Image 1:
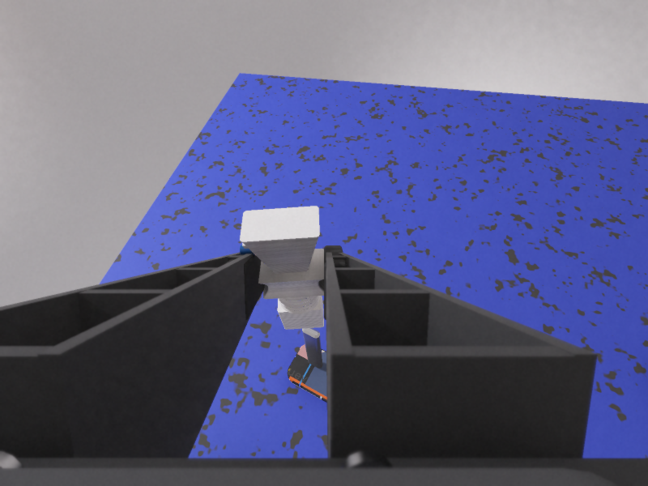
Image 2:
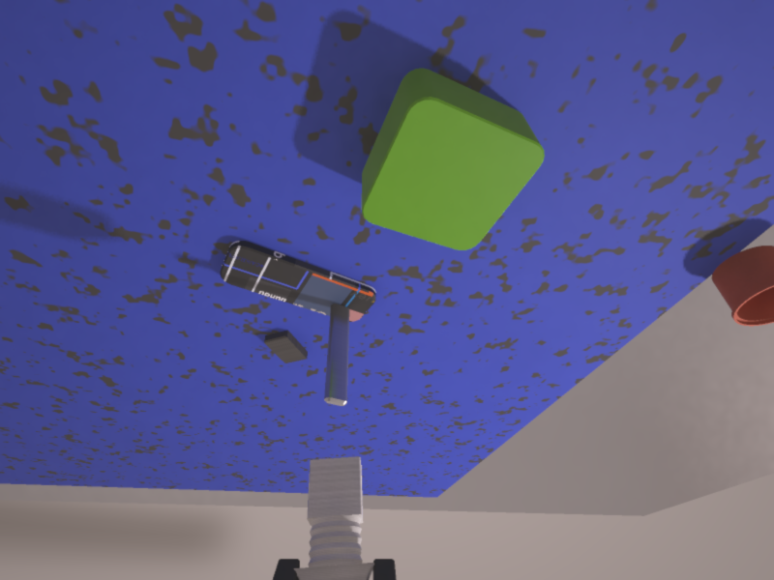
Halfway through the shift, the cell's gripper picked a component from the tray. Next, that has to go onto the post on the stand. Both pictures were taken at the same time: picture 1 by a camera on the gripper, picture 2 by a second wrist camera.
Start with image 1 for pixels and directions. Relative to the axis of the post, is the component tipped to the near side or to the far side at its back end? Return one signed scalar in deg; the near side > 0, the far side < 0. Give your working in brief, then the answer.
Leading end at (304, 316)
50 mm back along its center line: (291, 265)
If it were straight, that would be at (295, 263)
The difference has a component of 1.5 px to the near side
At about 2.02 px/mm, that's 1.5 / 2.02 = 0.7 mm
Its back end leans asin(0.7 / 50) = 1° that way, so its leading end points to the far side
Final answer: 1
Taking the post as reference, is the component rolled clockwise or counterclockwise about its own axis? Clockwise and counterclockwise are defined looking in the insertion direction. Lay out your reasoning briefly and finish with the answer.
Across its leading end, its midline runs from (284, 317) to (323, 315)
Matched to the post, that would run from (287, 308) to (321, 324)
So it's rolled about 30° counterclockwise
Final answer: counterclockwise
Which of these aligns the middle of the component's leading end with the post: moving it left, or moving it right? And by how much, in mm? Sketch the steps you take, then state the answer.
Leading end at (304, 316), post at (310, 331)
Gap along the axis ≈ 28.7 mm
Pushed straight on, it lands at (307, 337)
Its miss has a component of 4.2 px left
Scale that way ≈ 1.68 px/mm
Offset = 4.2 / 1.68 = 2.5 mm
Final answer: right, 2.5 mm
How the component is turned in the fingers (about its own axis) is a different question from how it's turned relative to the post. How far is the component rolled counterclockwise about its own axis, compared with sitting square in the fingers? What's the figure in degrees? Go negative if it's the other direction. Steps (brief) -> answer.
Across its leading end, its midline runs from (284, 317) to (323, 315)
Square in the fingers, that would run from (284, 316) to (323, 315)
So it's rolled about 2° counterclockwise
Final answer: 2
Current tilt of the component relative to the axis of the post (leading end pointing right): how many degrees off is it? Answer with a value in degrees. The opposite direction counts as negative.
2
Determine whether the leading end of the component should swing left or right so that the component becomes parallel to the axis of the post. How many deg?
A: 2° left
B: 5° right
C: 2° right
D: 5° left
A
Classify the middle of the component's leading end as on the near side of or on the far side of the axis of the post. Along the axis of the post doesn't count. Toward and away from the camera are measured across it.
near side
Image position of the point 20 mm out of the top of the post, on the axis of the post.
(308, 316)
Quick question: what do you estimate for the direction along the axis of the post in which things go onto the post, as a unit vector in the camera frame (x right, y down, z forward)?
[0.03, 0.60, 0.80]
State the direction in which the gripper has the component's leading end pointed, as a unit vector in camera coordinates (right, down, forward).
[0.06, 0.58, 0.81]
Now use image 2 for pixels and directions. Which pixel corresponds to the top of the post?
(335, 403)
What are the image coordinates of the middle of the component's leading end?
(336, 463)
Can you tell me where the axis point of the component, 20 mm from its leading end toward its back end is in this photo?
(335, 516)
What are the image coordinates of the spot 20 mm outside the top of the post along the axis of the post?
(333, 446)
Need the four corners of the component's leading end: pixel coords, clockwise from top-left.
(309, 459), (360, 455), (361, 467), (313, 470)
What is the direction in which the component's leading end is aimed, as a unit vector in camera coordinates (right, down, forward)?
[-0.06, -0.73, 0.68]
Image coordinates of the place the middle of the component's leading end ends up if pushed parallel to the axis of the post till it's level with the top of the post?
(339, 399)
